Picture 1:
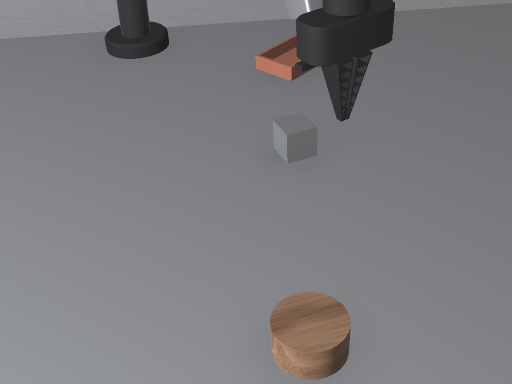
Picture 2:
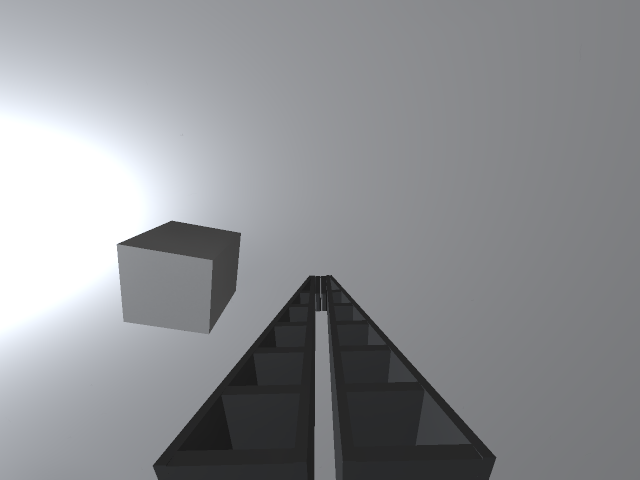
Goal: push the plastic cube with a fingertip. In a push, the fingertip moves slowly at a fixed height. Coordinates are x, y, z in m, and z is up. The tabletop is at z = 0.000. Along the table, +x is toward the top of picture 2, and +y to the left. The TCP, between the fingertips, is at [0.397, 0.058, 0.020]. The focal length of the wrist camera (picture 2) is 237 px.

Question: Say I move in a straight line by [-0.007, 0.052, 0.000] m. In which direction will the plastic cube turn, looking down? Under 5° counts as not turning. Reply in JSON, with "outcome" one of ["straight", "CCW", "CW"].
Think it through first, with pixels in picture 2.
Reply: The push goes from [320, 283] to [208, 298].
In picture 2, it goes mostly left.
The center of mass is at [188, 272]. Projected to the push's height, it's at [185, 275].
The push's line passes below the center of mass.
Pushing left, below the center of mass, turns it clockwise.
Answer: {"outcome": "CW"}

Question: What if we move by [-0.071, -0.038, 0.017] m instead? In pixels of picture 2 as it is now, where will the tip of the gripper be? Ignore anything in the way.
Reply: [398, 430]

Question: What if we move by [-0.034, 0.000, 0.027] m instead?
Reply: [321, 392]

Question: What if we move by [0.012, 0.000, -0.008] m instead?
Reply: [320, 252]

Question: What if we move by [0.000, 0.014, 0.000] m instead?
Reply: [290, 283]

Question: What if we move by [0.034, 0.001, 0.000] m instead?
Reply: [318, 210]
